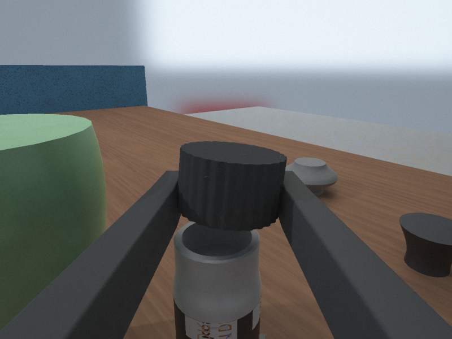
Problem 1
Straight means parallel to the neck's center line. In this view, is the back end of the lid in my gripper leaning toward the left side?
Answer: No
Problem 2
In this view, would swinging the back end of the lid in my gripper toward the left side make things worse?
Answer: No
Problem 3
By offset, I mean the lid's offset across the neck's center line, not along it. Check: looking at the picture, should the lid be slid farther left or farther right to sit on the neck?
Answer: Farther left
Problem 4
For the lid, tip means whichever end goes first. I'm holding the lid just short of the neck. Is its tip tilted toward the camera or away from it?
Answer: Toward the camera.
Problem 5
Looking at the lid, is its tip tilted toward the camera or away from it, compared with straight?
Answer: toward
